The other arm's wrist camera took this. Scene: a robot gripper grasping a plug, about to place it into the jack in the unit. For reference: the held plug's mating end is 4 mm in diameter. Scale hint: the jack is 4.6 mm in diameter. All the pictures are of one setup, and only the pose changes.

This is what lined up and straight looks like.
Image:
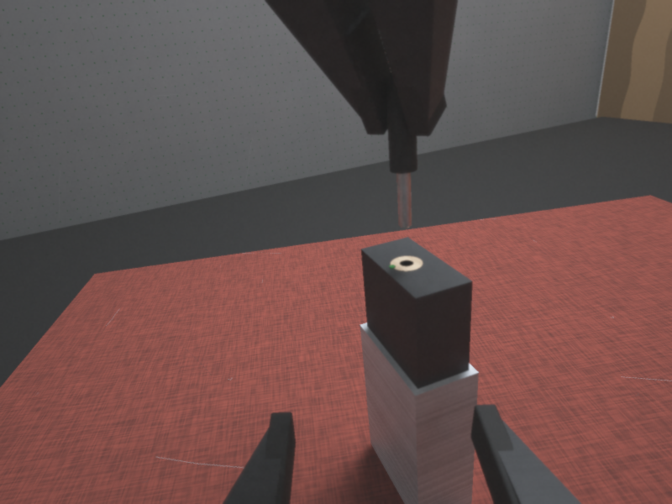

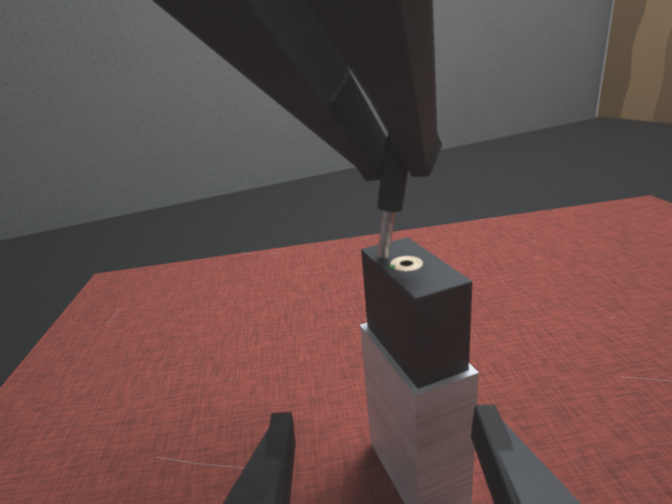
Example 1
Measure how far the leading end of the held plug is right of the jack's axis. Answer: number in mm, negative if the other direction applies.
-7.7
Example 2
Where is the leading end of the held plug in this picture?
[382, 256]
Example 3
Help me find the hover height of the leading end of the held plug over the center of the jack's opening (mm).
0.4 mm
